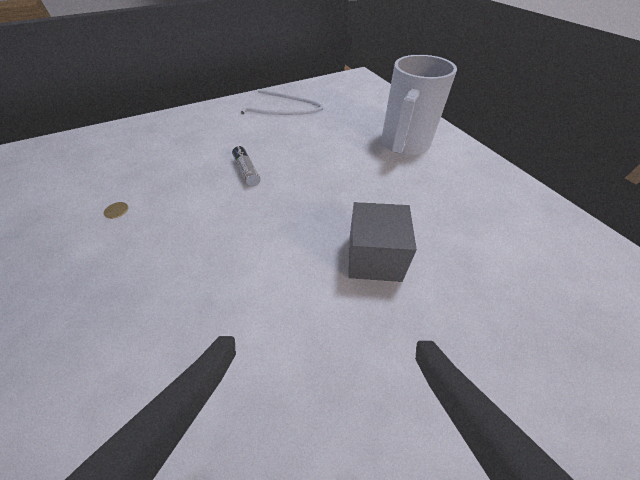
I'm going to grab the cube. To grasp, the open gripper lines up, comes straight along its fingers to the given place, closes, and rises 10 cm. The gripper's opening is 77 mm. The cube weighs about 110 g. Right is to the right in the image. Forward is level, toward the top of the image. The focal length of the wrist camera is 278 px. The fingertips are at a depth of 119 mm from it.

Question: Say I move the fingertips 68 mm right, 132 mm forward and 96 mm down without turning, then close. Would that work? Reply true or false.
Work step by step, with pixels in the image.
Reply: Open fingertips: (352, 242) and (430, 243)
Their height above the table: 8 mm
Way in: a finger hits the cube at (356, 249).
Answer: false

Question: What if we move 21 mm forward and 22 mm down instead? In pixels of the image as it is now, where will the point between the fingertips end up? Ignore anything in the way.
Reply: (324, 321)

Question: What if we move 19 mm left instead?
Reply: (280, 349)

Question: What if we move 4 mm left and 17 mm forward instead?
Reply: (316, 311)
